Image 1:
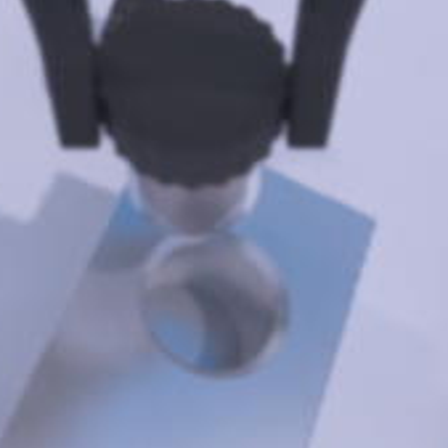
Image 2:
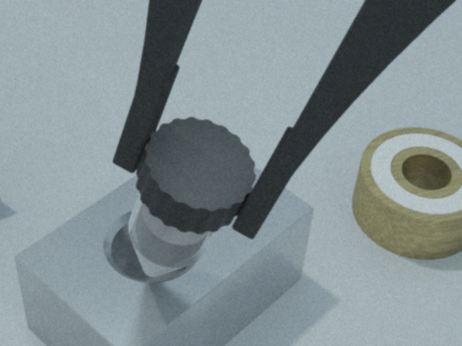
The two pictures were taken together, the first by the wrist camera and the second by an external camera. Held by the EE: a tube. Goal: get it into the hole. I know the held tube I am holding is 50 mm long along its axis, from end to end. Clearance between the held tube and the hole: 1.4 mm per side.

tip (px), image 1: [193, 230]
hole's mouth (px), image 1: [215, 300]
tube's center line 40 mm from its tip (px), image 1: [193, 107]
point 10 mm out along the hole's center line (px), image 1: [232, 278]
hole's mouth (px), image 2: [152, 243]
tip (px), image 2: [152, 268]
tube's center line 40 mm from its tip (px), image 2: [190, 185]
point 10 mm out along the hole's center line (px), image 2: [152, 220]
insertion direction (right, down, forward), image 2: [-0.06, 0.69, 0.72]
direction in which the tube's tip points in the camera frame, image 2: [-0.30, 0.57, 0.76]
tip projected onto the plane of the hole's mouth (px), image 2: [152, 277]
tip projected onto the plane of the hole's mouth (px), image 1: [187, 239]
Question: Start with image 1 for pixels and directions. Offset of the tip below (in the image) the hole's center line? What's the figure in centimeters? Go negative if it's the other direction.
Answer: -1.1
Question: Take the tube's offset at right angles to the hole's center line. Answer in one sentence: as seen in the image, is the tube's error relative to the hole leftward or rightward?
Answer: Its error is leftward.
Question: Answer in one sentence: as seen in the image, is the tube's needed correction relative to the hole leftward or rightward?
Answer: Its needed correction is rightward.
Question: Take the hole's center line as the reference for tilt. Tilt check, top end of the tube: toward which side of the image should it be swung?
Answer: Right
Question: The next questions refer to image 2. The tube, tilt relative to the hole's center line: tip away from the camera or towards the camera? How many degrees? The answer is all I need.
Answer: away, 8°
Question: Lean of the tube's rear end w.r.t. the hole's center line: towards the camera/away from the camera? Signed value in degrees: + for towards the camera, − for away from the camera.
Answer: 8
